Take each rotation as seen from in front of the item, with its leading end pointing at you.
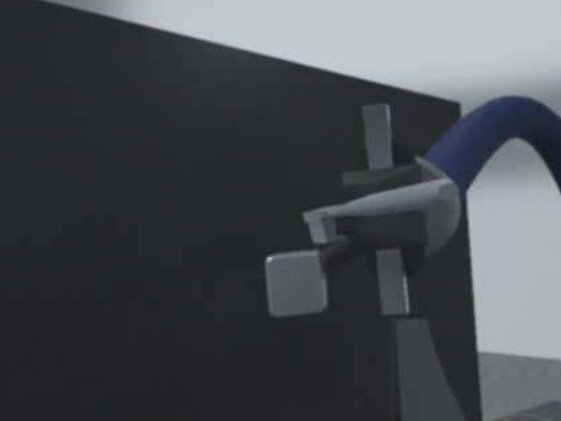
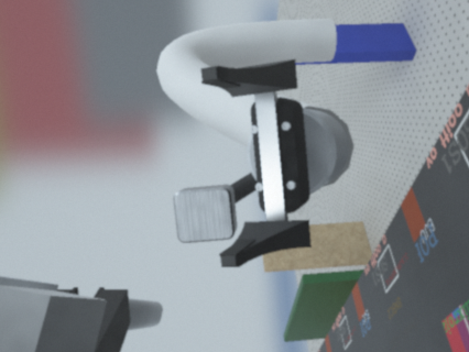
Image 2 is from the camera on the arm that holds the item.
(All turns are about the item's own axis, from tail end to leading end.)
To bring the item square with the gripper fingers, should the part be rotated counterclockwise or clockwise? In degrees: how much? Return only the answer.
9.4° clockwise
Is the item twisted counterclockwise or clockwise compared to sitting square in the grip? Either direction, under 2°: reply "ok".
counterclockwise
